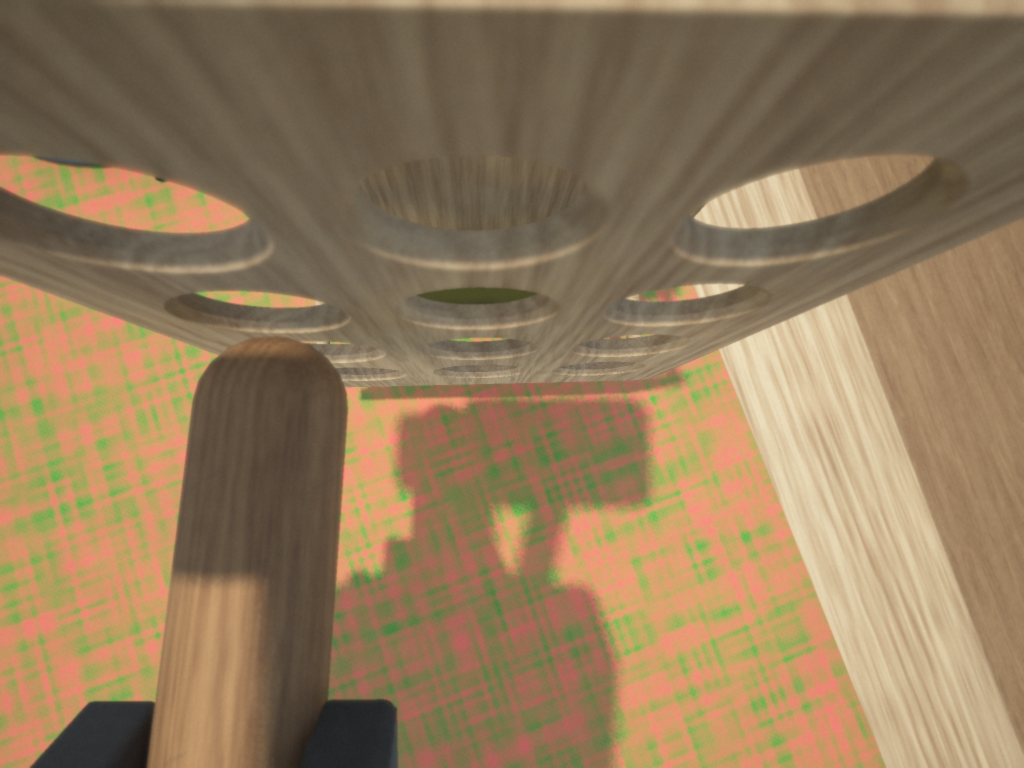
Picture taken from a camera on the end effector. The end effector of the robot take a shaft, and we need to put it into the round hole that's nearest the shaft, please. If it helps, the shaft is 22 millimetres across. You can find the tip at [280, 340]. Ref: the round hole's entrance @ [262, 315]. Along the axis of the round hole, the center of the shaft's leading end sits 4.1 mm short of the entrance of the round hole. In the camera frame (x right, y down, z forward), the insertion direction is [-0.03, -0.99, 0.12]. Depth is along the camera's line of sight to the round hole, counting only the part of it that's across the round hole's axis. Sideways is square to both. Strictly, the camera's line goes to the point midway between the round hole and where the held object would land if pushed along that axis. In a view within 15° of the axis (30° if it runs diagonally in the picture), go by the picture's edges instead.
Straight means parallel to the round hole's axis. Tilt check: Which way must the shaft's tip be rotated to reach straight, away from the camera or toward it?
The tip must be rotated 3° toward the camera.
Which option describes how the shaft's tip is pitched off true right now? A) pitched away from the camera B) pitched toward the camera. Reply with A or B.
A
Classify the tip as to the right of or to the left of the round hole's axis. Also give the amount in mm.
right, 2.7 mm
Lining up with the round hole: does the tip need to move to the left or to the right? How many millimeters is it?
left, 2.7 mm
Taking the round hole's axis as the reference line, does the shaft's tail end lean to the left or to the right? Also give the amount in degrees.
left, 4 degrees
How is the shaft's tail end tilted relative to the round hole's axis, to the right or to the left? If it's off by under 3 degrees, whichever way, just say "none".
left
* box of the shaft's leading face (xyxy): [265, 336, 295, 343]
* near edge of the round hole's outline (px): [262, 295]
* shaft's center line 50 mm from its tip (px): [248, 681]
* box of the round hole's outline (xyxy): [177, 294, 339, 331]
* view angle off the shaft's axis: 76 degrees
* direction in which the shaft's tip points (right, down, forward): [0.01, -0.98, 0.19]
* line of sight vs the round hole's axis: 76 degrees
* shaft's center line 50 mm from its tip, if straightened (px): [273, 672]
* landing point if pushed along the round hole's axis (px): [281, 314]
